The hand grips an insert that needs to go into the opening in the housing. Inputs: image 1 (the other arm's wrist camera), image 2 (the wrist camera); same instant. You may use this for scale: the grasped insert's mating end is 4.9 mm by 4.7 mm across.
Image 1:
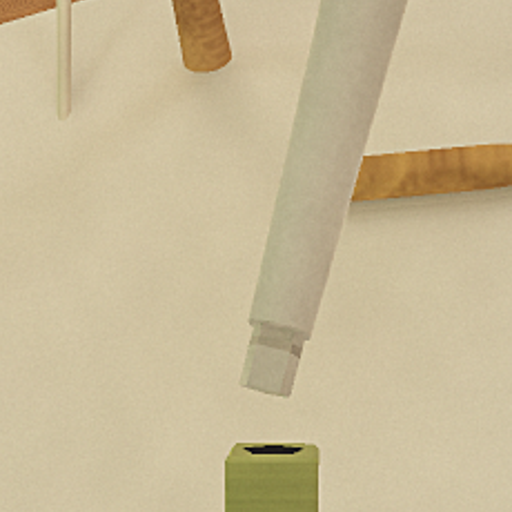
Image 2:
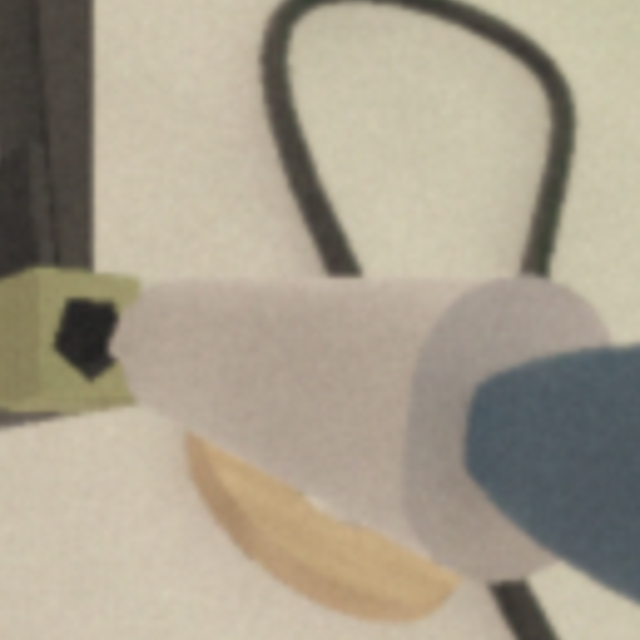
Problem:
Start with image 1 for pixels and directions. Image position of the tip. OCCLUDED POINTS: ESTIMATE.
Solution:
[263, 390]
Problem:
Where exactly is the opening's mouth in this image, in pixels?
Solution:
[273, 449]
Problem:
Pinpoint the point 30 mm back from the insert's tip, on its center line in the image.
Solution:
[342, 87]
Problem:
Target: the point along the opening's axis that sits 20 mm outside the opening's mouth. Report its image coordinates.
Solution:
[274, 230]
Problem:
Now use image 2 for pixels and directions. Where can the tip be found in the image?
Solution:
[145, 339]
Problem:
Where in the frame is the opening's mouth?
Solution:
[90, 336]
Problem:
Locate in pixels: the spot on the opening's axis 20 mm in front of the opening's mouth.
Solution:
[265, 292]
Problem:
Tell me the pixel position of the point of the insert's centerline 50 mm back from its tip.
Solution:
[518, 433]
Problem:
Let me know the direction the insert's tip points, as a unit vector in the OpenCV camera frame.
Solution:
[-0.20, -0.20, 0.96]
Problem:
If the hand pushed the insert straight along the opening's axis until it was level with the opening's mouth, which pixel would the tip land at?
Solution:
[103, 349]
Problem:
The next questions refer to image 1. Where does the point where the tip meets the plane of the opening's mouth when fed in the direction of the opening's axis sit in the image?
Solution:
[263, 448]
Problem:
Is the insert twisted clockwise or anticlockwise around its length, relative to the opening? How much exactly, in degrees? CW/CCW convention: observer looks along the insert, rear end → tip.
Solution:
0°
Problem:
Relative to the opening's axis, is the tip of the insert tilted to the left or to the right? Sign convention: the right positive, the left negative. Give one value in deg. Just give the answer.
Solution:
-14
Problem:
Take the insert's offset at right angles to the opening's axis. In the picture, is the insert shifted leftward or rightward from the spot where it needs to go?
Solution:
It's shifted leftward.
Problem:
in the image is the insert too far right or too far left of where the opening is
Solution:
too far left
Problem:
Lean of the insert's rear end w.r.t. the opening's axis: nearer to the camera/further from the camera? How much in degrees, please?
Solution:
further, 11°
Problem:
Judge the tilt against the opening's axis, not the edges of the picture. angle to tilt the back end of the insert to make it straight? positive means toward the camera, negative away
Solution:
+11°
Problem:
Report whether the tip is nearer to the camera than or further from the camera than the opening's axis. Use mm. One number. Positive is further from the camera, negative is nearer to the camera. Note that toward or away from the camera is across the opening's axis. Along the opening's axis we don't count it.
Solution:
+1
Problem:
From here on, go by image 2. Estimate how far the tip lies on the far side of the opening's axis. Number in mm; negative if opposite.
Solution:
+1
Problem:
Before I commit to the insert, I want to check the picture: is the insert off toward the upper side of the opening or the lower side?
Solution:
It's off toward the lower side in the picture.
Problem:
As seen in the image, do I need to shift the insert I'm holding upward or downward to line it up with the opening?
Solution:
upward
